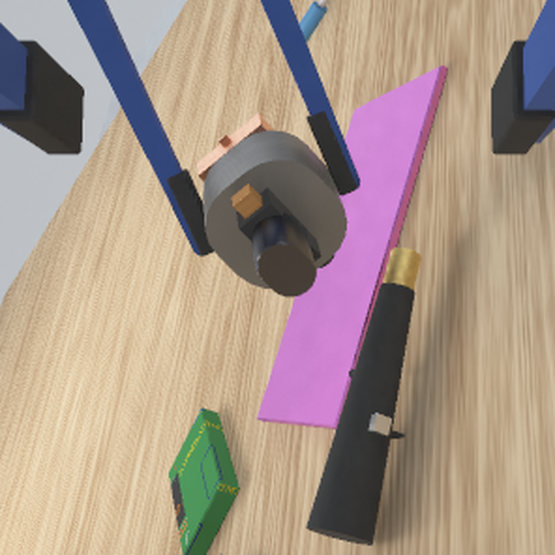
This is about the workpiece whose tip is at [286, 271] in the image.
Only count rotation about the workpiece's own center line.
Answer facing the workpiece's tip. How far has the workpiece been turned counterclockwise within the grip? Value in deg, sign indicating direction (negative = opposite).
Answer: 17
